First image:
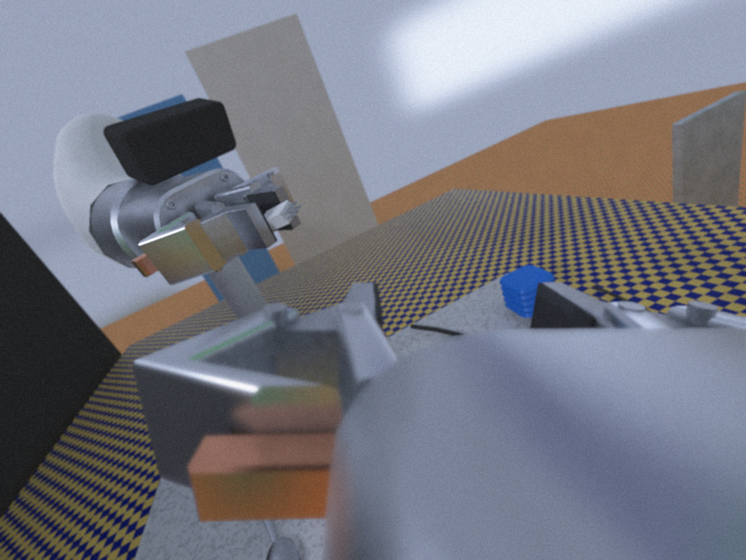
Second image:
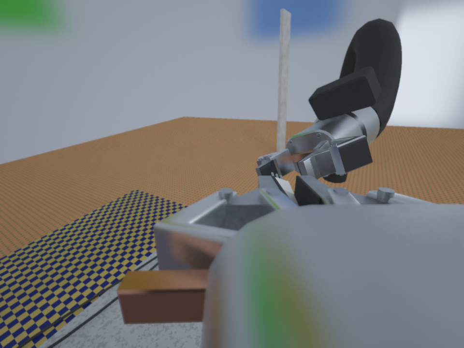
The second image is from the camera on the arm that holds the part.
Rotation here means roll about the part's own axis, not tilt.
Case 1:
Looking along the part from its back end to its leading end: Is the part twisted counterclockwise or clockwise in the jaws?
Clockwise

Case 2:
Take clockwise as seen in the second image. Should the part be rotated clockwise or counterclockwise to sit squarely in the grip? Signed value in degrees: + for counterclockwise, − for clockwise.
+20

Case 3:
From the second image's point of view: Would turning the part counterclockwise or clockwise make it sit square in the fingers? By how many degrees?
20° counterclockwise
